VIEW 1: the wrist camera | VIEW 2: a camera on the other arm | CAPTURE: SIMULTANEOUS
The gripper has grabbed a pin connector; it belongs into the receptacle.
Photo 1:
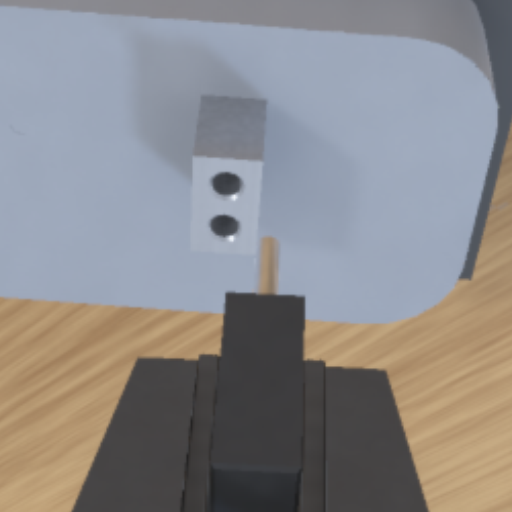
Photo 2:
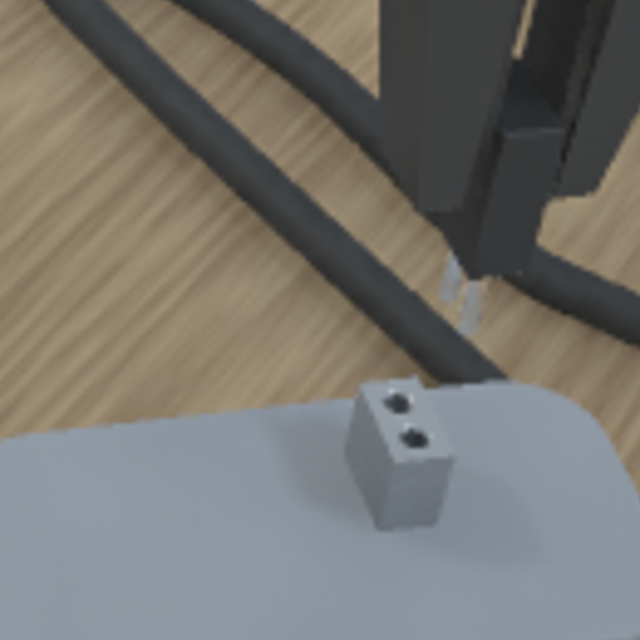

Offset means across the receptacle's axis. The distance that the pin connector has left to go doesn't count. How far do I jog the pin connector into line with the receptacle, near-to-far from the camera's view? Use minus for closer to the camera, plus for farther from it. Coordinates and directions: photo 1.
+3 mm
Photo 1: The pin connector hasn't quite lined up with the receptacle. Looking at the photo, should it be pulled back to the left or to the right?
It should be pulled back to the left.
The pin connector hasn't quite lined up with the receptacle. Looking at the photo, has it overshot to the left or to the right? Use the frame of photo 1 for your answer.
It has overshot to the right.
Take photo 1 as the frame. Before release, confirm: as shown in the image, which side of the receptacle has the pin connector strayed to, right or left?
Right
